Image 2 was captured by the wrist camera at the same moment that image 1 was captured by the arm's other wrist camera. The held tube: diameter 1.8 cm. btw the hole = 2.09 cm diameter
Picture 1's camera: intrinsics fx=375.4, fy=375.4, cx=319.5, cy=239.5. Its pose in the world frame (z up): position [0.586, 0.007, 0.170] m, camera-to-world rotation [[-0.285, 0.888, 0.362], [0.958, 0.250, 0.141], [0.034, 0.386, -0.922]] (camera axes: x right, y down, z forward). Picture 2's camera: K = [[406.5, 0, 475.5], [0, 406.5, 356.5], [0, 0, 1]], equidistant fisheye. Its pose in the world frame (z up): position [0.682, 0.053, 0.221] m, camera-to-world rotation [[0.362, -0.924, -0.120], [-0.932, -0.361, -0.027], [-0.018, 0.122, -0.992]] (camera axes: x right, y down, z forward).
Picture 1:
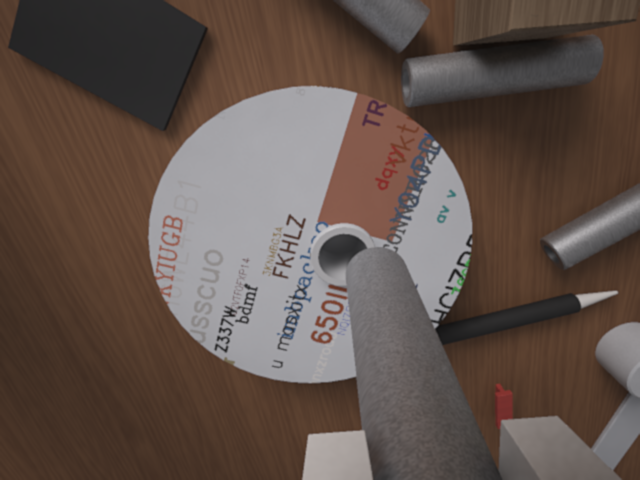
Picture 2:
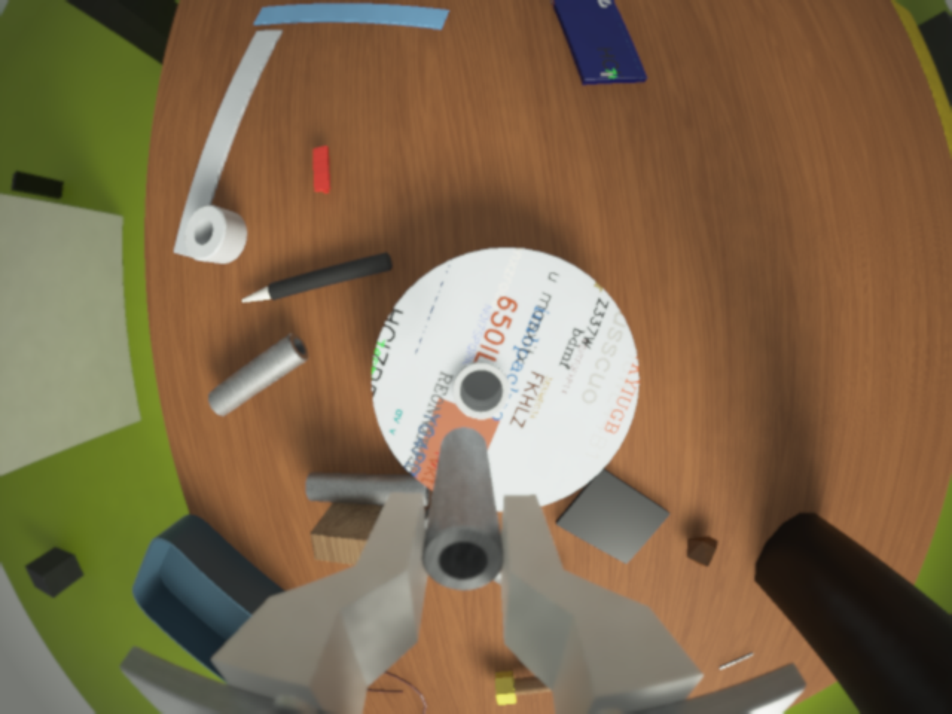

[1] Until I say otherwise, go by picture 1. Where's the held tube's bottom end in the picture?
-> (376, 275)
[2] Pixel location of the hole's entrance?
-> (343, 257)
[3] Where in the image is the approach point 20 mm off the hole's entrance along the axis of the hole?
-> (348, 281)
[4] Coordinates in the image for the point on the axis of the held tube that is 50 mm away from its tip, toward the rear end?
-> (414, 416)
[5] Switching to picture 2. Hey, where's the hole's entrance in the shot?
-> (481, 391)
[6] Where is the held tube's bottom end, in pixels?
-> (463, 449)
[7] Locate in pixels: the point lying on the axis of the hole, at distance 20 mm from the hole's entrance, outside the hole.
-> (481, 400)
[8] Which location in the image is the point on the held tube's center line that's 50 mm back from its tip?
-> (463, 513)
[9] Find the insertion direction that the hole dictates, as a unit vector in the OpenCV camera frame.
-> [0.02, -0.12, 0.99]
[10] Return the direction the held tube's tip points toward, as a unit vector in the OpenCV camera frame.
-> [-0.03, -0.13, 0.99]
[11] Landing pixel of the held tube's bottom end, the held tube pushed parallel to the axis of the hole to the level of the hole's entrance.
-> (467, 419)
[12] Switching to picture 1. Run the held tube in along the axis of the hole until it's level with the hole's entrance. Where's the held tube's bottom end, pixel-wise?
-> (357, 224)
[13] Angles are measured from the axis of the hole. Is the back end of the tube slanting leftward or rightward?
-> It slants leftward.
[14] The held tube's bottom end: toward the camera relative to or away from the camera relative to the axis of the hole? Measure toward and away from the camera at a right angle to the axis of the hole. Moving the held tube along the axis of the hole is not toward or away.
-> toward
